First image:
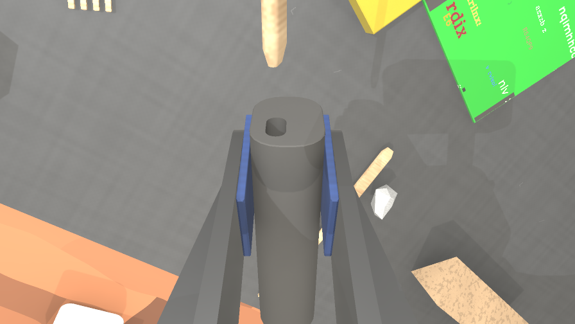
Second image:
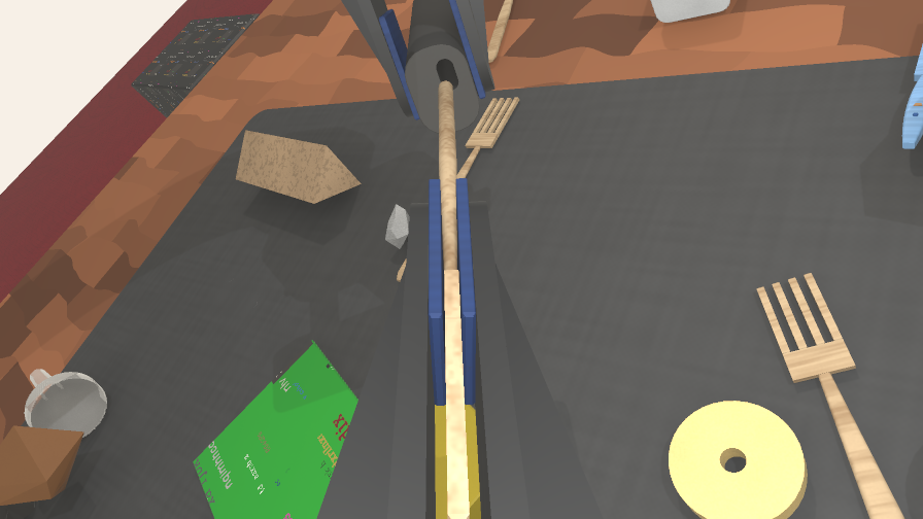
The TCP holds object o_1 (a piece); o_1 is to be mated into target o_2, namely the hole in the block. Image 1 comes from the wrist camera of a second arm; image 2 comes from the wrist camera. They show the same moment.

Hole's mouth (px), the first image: [276, 126]
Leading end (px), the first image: [275, 63]
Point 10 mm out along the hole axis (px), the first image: [275, 88]
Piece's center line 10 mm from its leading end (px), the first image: [274, 16]
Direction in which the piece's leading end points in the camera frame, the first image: [0.00, 0.83, 0.56]
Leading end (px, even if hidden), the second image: [445, 90]
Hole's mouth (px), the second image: [447, 74]
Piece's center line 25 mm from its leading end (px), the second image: [446, 130]
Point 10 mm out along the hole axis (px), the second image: [447, 87]
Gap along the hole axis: 17 mm
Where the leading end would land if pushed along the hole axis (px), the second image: [444, 68]
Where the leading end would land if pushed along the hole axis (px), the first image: [276, 130]
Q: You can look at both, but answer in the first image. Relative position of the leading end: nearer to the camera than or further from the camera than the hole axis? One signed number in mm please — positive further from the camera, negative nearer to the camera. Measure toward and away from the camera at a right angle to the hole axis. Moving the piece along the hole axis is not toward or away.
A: -2
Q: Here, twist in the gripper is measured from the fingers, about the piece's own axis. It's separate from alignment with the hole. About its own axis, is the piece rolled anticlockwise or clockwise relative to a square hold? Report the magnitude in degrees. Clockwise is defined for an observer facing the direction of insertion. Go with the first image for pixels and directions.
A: Clockwise, 1°
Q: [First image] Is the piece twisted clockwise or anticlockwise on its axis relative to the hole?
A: Clockwise
